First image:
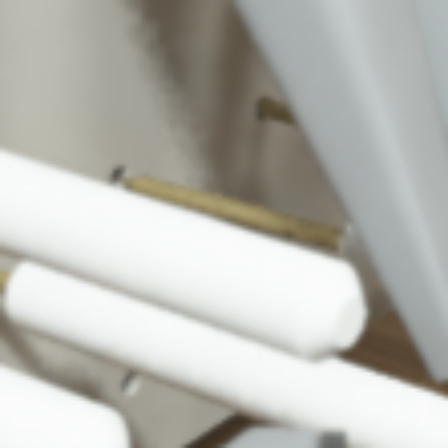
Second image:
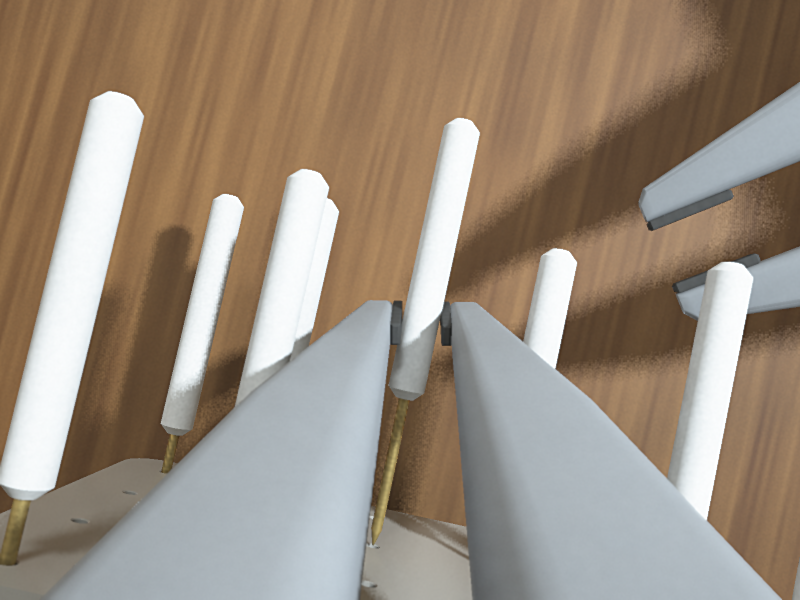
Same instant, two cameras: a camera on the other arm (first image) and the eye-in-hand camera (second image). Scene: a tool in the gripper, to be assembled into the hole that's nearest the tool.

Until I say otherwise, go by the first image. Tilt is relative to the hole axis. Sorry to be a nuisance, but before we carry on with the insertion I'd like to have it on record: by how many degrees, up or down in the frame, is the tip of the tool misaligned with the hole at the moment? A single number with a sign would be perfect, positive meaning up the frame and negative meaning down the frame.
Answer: -2°
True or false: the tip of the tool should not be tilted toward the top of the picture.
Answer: False
